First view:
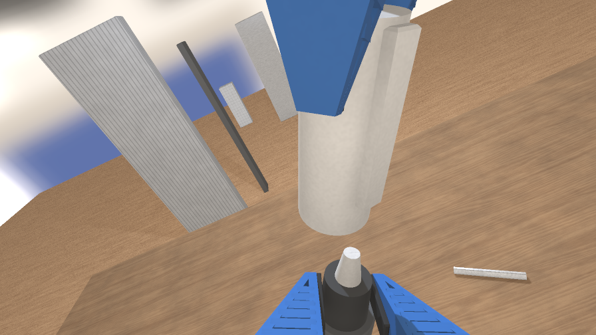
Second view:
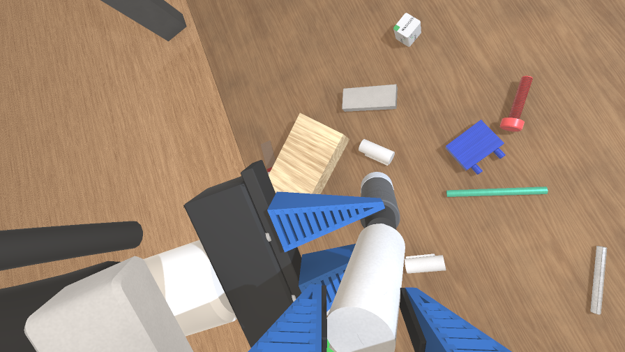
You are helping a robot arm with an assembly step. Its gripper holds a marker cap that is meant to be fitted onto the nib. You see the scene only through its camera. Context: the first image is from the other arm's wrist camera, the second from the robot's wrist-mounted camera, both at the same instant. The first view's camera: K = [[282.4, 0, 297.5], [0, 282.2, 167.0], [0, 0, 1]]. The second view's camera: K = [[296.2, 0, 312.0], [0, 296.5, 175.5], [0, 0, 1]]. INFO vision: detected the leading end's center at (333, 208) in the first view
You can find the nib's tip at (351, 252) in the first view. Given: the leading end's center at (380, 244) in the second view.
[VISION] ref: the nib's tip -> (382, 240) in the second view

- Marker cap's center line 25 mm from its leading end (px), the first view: (341, 123)
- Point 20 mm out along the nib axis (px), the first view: (361, 193)
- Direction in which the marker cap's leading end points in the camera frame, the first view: [0.00, 0.80, 0.59]
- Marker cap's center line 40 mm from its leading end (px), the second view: (362, 318)
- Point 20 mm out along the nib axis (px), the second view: (384, 267)
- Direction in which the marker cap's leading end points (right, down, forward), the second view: [0.33, -0.31, 0.89]
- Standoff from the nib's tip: 14.3 mm
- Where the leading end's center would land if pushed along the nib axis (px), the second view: (379, 227)
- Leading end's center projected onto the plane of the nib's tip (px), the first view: (328, 250)
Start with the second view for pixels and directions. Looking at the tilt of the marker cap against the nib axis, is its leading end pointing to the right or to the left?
Right
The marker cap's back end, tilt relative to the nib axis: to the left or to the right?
Left
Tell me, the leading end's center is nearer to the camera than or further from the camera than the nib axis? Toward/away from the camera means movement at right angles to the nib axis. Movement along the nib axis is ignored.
Nearer
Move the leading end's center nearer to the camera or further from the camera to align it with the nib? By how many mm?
Further, 6.5 mm
